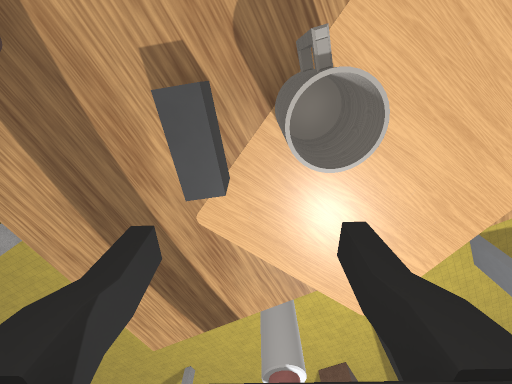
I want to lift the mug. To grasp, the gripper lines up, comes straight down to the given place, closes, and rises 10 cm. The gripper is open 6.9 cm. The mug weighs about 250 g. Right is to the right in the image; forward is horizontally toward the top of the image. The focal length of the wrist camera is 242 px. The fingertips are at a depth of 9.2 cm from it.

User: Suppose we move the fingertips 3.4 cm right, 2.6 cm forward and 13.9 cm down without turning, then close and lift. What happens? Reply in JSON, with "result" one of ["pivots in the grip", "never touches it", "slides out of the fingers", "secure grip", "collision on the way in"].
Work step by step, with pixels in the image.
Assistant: Open fingertips: (251, 116) and (332, 114)
Their height above the table: 7.6 cm
Way in: clear.
The fingers overlap it by 2.8 cm from their tips.
Width at the pads: 0.4 cm
Once gripped, the pads press on it about 10° from head-on.
Weight: about 250 g
Center of mass: (317, 107), 3.5 cm horizontally from the middle of where it's gripped
The pads can hold that.
Answer: {"result": "secure grip"}
